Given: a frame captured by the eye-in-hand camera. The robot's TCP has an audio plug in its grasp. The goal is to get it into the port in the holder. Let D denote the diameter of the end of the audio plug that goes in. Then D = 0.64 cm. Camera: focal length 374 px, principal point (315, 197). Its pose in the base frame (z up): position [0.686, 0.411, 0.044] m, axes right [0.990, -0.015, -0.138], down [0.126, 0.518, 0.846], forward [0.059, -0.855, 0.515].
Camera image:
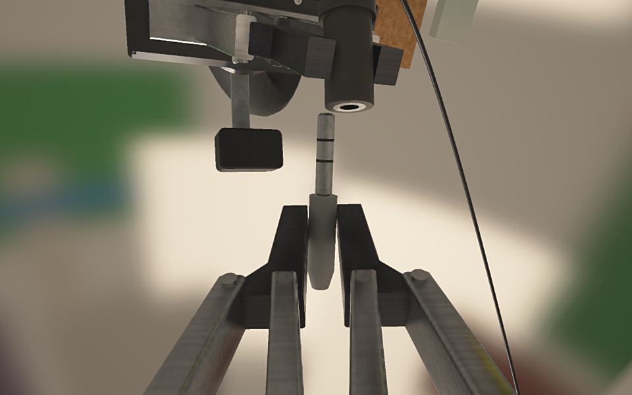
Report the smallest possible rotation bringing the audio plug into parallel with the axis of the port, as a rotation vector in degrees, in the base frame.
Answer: [-12, 3, 0]
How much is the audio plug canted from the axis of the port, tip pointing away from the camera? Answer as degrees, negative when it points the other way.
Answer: -11
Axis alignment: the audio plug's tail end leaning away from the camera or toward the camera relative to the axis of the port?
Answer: away
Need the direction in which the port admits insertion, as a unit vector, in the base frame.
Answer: [-0.15, -0.54, -0.83]
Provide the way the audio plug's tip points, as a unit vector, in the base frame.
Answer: [-0.10, -0.37, -0.93]
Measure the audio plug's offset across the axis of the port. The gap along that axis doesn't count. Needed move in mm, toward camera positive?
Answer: 2.8 mm
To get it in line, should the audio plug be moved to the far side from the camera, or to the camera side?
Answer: To the camera side, 2.8 mm.
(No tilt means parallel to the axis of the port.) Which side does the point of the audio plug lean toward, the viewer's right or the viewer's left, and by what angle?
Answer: The viewer's right, 4°
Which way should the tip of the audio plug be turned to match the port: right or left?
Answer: Left
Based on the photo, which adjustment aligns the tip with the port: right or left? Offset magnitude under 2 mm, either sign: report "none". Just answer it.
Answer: right
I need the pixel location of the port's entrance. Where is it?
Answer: (349, 107)
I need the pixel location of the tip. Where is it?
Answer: (326, 113)
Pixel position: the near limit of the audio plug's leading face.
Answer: (326, 112)
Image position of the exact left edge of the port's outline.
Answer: (339, 107)
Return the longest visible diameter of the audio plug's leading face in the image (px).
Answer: 12 px
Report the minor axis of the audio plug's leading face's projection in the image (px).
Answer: 1 px
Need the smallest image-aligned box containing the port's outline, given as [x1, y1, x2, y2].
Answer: [339, 104, 359, 109]
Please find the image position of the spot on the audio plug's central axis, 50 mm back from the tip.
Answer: (321, 247)
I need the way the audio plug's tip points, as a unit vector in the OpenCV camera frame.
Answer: [0.03, -0.98, -0.17]
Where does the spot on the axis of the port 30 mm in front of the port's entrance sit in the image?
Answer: (351, 192)
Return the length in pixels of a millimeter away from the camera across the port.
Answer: 0.8
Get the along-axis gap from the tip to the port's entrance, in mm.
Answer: 1.1 mm
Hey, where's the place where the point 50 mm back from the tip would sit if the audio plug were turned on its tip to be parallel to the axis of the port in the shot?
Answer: (329, 252)
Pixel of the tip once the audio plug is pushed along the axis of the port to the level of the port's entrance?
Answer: (326, 110)
